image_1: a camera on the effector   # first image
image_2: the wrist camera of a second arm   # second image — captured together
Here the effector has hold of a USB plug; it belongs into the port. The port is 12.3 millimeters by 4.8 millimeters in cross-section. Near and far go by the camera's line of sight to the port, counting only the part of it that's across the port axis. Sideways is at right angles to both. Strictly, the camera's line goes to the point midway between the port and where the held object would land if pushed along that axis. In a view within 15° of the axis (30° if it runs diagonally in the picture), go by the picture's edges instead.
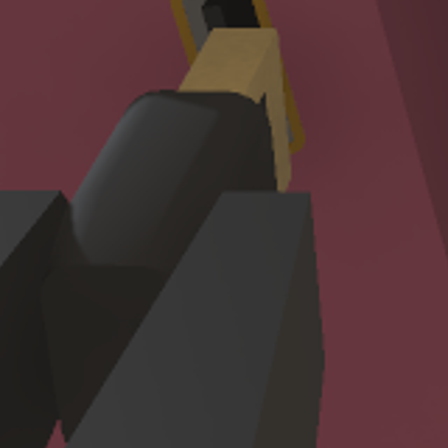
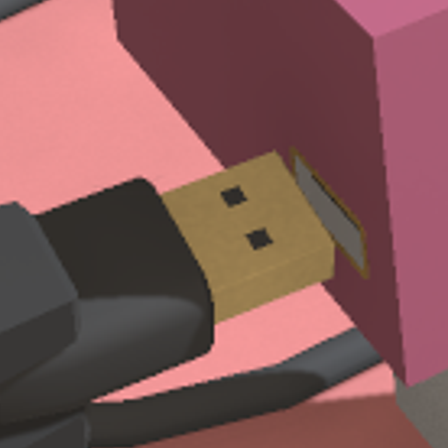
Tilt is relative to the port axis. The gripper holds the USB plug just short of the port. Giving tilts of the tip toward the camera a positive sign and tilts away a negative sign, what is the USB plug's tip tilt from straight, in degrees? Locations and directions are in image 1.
+2°
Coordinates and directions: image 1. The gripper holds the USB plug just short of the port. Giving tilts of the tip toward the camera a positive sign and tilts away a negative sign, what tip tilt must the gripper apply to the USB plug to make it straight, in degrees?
-2°
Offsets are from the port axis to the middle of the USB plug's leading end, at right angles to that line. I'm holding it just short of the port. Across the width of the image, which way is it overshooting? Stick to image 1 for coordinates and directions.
To the right.
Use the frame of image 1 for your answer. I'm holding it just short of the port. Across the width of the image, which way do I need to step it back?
To the left.
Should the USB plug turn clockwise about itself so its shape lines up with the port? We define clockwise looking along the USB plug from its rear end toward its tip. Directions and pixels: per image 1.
no
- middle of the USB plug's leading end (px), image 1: (253, 103)
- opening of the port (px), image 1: (238, 70)
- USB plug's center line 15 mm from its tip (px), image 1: (196, 218)
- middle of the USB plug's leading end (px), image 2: (305, 212)
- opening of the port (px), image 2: (328, 211)
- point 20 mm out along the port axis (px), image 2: (117, 304)
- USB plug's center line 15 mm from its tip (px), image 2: (146, 274)
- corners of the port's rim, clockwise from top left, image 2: (294, 152), (360, 228), (364, 272), (299, 195)
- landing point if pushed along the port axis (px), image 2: (318, 206)
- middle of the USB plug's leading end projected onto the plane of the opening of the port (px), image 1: (257, 94)
